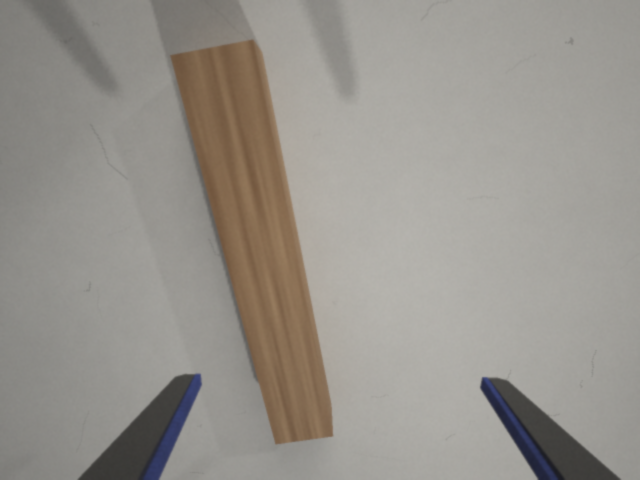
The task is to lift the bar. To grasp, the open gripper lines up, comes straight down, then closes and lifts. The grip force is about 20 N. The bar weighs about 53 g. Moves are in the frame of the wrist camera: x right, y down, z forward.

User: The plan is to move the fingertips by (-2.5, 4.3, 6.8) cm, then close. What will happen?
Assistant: It's held firmly, and lifts cleanly.

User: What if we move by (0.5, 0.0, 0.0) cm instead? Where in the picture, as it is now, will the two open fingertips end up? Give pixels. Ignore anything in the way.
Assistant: (218, 378) and (496, 381)

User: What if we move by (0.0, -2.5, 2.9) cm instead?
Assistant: (229, 279) and (443, 283)

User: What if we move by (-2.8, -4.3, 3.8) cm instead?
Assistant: (163, 229) and (363, 233)

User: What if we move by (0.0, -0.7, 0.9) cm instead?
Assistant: (211, 345) and (467, 349)

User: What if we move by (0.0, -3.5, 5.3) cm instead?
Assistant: (243, 249) and (423, 253)

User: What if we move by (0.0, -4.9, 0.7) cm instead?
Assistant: (210, 207) and (468, 212)

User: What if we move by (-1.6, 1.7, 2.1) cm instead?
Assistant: (175, 403) and (405, 405)
